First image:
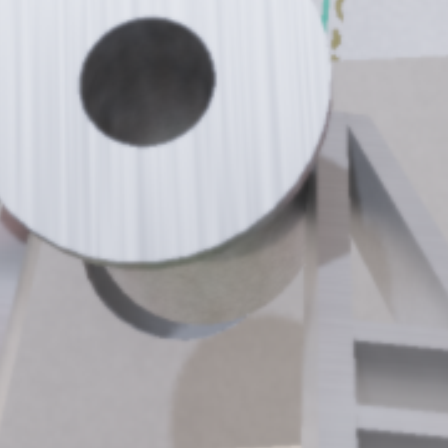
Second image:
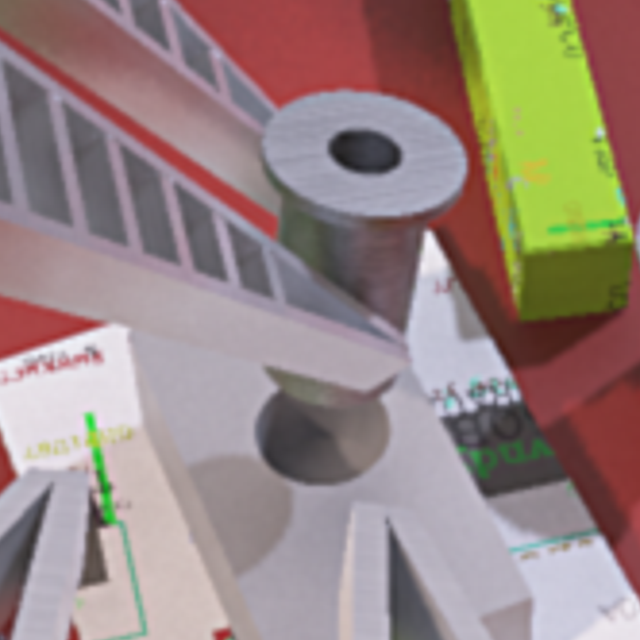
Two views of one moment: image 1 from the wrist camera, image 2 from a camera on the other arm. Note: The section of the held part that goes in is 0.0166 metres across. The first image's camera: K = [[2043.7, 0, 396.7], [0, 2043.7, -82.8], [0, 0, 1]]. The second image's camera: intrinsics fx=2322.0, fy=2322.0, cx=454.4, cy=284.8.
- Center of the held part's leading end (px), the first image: [206, 213]
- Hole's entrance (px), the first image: [183, 236]
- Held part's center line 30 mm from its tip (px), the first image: [148, 82]
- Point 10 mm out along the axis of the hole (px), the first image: [183, 230]
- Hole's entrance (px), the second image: [322, 429]
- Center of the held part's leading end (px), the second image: [329, 358]
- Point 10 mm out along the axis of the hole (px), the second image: [319, 381]
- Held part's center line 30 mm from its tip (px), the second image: [364, 154]
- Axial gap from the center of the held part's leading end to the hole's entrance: 16.3 mm
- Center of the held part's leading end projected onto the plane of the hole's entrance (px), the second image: [334, 438]
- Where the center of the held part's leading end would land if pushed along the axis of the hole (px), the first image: [204, 224]
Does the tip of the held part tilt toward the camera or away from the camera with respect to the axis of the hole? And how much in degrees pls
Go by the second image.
Toward, 11°
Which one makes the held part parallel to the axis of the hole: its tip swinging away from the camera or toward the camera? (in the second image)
Away
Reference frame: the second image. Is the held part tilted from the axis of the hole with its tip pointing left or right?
Left
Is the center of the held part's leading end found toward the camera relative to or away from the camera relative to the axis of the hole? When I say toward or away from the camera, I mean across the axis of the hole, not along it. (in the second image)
Toward
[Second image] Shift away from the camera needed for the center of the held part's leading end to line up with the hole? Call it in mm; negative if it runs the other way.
+1.4
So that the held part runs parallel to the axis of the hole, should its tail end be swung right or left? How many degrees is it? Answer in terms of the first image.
Right, 8°
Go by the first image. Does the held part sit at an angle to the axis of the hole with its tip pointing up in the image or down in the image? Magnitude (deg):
Down, 12°
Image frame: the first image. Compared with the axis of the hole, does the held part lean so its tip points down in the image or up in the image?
Down
